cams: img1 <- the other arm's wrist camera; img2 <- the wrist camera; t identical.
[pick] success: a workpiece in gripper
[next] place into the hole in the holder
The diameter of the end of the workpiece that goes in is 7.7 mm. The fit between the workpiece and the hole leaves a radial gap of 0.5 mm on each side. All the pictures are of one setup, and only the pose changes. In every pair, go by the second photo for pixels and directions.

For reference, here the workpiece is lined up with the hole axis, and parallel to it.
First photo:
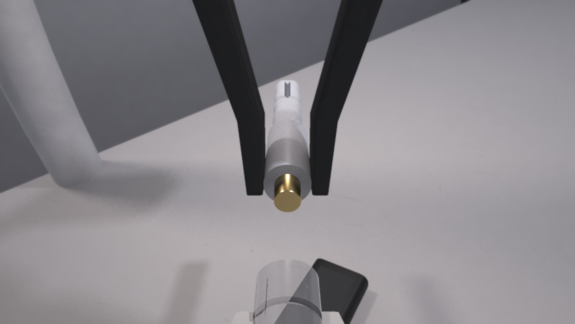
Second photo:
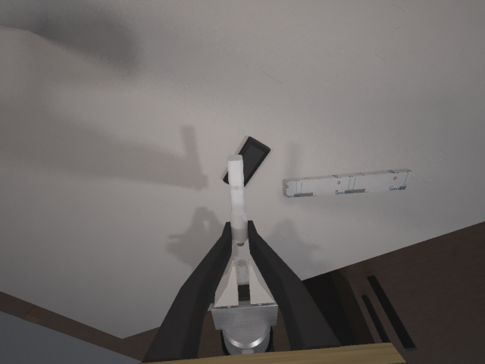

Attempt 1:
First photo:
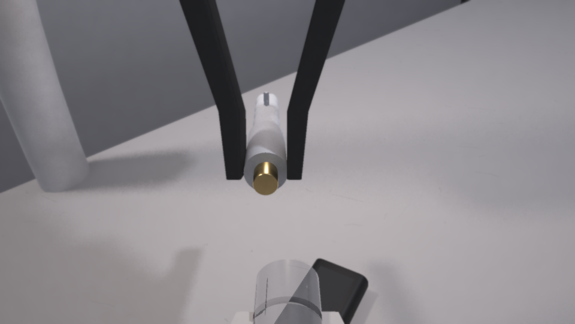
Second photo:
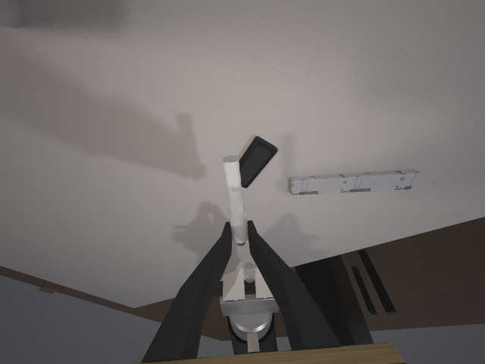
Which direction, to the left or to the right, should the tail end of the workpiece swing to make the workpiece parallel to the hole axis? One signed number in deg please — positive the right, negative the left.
3
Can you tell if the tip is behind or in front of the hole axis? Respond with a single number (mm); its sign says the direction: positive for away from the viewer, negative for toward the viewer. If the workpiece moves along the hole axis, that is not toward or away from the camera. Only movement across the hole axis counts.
1.4
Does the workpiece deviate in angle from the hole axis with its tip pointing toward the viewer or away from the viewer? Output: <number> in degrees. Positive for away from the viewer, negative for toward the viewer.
-6
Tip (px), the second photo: (241, 242)
